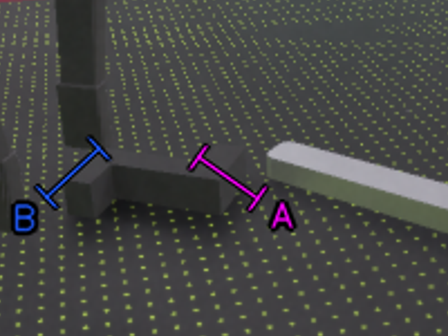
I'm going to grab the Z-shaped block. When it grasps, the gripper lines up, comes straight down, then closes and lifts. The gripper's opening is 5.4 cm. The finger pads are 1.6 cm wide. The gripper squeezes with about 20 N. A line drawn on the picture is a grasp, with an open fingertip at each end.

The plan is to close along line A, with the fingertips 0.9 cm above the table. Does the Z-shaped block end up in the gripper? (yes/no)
yes
